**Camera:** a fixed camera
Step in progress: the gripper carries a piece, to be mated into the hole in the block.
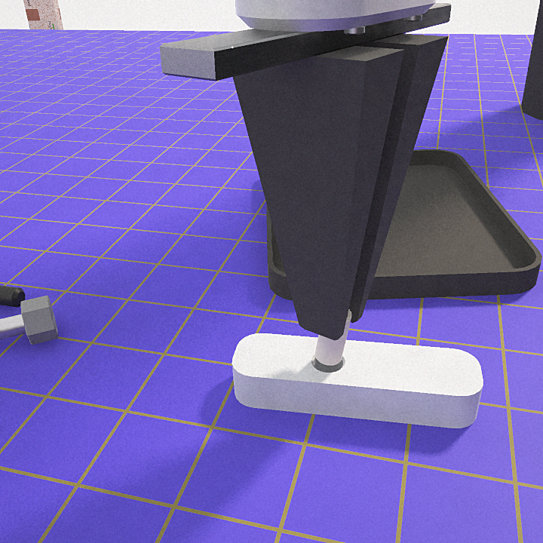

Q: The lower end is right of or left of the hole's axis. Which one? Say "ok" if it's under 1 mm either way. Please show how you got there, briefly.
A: Lower end at (328, 355), hole at (328, 361)
Gap along the axis ≈ 2.8 mm
Pushed straight in, it lands at (328, 361)
Its miss has a component of 0.1 px right
Scale that way ≈ 2.77 px/mm
Offset = 0.1 / 2.77 = 0.0 mm
=> ok

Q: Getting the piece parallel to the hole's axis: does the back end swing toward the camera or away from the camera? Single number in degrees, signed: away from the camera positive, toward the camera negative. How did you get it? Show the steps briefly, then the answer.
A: If it were straight, the piece would be seen about 50° from end-on
It's seen about 44° from end-on
Its back end leans 50 - 44 = 6° toward the camera, so its lower end points away from the camera
=> 6

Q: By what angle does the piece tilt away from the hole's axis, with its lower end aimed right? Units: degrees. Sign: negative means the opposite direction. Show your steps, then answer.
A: Lower end at (328, 355)
10 mm back along its center line: (332, 335)
If it were straight, that would be at (328, 333)
The difference has a component of 3.9 px right
At about 2.87 px/mm, that's 3.9 / 2.87 = 1.4 mm
Its back end leans asin(1.4 / 10) = 8° that way, so its lower end points left
=> -8

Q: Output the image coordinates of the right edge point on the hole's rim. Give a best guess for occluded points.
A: (343, 361)

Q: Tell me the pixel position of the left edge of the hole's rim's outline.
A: (313, 360)

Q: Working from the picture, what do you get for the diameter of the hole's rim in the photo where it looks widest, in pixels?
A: 30 px

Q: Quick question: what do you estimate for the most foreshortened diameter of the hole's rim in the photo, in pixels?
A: 19 px

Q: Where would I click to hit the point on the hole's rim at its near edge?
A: (328, 371)

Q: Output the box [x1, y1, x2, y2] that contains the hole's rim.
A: [313, 351, 343, 371]

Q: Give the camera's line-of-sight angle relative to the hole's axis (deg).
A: 50°

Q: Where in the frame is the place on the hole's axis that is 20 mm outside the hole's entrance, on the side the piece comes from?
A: (329, 316)

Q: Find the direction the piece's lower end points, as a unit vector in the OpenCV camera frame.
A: [-0.09, 0.78, 0.62]
